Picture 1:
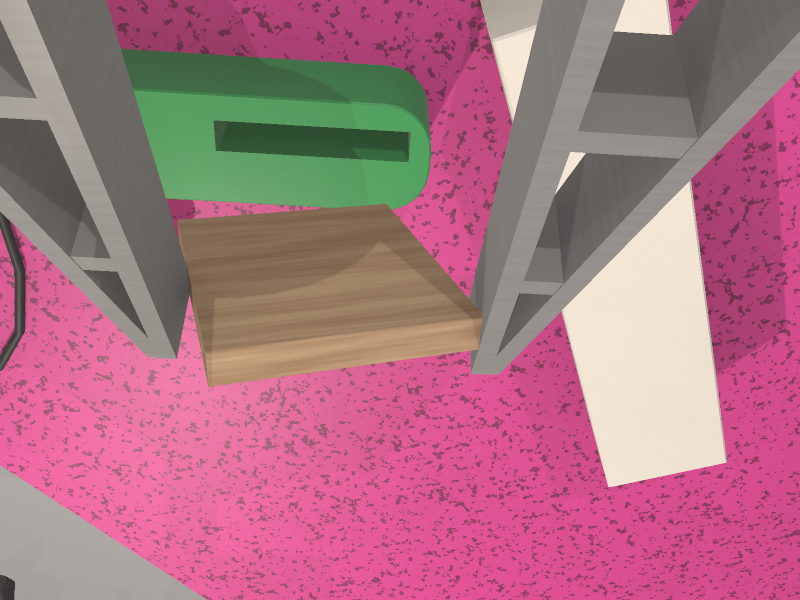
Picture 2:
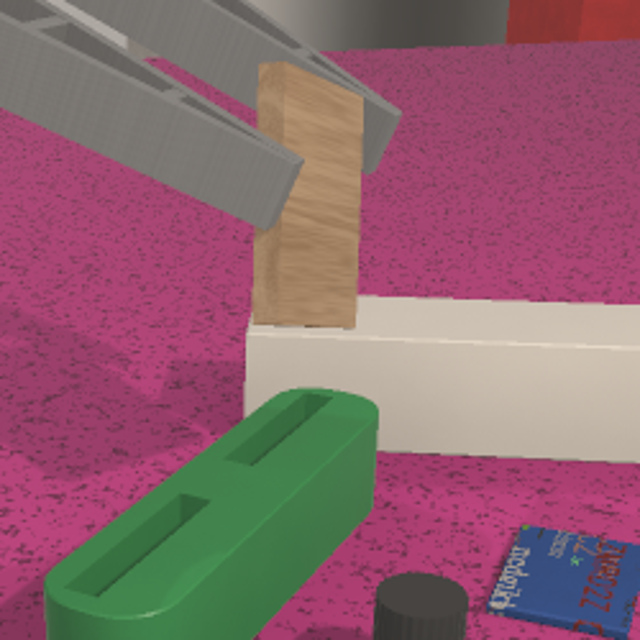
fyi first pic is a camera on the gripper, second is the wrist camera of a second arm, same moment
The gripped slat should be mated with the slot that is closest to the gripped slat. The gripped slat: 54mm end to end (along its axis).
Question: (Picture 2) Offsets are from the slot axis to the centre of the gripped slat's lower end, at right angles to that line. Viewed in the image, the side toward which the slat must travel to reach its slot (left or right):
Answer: Left
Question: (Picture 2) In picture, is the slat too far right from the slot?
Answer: Yes
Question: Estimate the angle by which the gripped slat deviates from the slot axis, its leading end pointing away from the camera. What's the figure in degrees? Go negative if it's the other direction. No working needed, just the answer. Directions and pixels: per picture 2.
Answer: -19.8
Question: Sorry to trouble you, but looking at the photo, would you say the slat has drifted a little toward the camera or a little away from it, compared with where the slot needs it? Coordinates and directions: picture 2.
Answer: toward
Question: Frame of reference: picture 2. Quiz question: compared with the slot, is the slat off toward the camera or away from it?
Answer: Toward it
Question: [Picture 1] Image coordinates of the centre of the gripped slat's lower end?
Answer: [286, 224]
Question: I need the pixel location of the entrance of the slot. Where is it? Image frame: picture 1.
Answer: [312, 141]
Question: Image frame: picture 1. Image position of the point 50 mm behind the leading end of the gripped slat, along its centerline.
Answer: [345, 337]
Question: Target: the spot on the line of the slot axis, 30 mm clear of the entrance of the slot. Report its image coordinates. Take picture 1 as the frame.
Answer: [299, 201]
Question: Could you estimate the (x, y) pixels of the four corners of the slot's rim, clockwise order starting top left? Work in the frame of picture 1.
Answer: [213, 120], [410, 132], [408, 162], [215, 150]
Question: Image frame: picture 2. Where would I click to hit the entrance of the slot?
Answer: [280, 426]
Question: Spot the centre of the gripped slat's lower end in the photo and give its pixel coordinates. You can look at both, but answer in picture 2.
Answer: [306, 326]
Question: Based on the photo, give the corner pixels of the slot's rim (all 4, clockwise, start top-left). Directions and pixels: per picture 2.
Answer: [222, 459], [305, 392], [333, 397], [252, 466]
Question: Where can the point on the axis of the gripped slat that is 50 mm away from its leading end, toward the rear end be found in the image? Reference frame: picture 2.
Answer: [313, 100]
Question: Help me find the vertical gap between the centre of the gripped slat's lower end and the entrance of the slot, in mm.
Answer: 27.5 mm
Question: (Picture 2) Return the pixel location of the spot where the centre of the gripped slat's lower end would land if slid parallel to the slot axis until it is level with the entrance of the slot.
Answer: [302, 437]
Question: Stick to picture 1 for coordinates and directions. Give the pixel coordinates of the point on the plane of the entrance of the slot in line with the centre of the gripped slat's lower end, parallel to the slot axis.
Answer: [299, 168]
